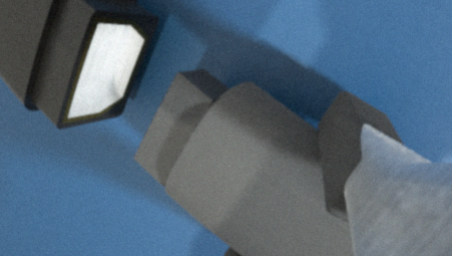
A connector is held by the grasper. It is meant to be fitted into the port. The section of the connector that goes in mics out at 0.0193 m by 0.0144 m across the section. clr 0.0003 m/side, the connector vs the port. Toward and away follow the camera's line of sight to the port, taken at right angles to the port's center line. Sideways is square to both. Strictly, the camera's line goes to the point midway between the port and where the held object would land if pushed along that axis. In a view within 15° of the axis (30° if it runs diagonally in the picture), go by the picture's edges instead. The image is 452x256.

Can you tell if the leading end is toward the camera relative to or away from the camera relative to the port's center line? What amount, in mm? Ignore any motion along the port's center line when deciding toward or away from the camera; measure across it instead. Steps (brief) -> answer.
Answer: Leading end at (176, 110), port at (108, 71)
Gap along the axis ≈ 15.4 mm
Pushed straight in, it lands at (121, 69)
Its miss has a component of 9.3 px away from the camera
Scale that way ≈ 2.86 px/mm
Offset = 9.3 / 2.86 = 3.3 mm
Final answer: away, 3.3 mm

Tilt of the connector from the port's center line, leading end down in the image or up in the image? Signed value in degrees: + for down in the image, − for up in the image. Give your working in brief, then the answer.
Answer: Leading end at (176, 110)
30 mm back along its center line: (306, 213)
If it were straight, that would be at (314, 201)
The difference has a component of 14.5 px down in the image
At about 5.78 px/mm, that's 14.5 / 5.78 = 2.5 mm
Its rear end leans asin(2.5 / 30) = 5° that way, so its leading end points up in the image
Final answer: -5

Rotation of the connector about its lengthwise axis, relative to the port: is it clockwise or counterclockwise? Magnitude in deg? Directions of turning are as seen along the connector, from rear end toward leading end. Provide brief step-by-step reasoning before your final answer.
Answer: Across its leading end, its midline runs from (155, 148) to (199, 68)
Matched to the port, that would run from (155, 148) to (199, 68)
So it's rolled about 0°
Final answer: 0°

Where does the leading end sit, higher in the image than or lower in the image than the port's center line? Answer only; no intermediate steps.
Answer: higher

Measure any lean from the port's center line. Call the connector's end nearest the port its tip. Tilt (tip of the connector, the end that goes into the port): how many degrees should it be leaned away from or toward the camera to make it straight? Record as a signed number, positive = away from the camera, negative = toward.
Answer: 3°

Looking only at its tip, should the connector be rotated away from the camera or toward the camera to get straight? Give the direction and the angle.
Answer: Away from the camera, 3°
